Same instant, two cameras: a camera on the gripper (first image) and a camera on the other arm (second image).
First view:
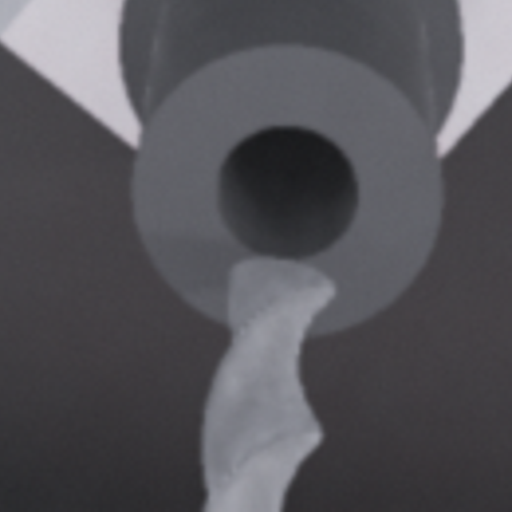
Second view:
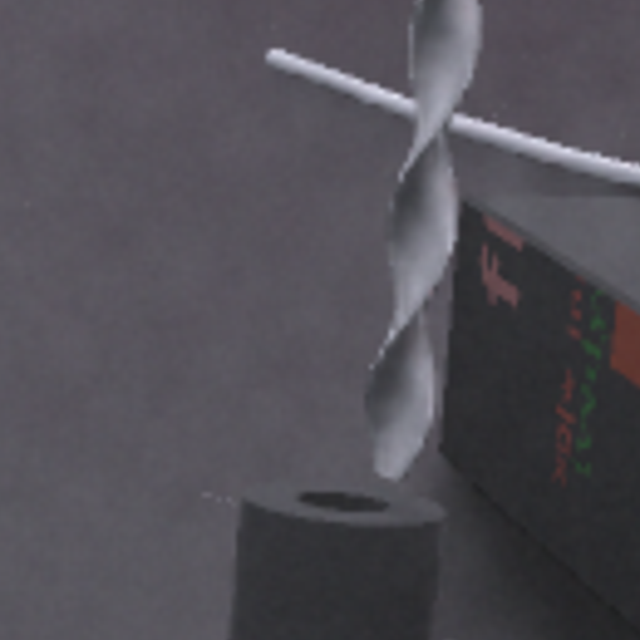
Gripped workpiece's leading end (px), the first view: [282, 282]
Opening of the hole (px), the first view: [287, 192]
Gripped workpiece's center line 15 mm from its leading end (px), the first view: [258, 460]
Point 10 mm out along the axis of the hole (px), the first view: [284, 296]
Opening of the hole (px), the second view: [343, 502]
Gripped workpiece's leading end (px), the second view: [391, 471]
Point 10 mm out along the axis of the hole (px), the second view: [357, 360]
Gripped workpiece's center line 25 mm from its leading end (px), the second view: [435, 110]
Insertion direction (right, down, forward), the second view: [-0.10, 0.94, 0.31]
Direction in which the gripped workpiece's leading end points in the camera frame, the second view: [-0.11, 0.93, 0.36]
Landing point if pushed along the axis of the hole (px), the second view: [387, 503]
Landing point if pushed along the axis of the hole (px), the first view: [283, 258]

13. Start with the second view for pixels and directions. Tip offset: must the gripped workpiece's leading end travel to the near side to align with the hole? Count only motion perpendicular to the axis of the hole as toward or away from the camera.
Yes

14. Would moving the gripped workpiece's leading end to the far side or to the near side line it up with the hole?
Near side

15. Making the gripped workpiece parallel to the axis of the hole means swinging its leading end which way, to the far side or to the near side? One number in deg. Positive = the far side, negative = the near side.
-2.7

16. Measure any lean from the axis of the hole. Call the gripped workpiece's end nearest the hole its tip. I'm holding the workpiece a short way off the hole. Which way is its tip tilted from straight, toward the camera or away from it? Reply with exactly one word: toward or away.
away

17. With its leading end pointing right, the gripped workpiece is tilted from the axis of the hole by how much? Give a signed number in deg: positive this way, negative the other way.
-1.1

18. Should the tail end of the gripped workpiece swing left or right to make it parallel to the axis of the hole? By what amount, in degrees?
Left, 1.1 deg

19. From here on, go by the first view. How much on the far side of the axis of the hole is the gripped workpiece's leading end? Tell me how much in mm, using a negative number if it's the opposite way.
3.3

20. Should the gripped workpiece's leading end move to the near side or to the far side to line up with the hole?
Near side
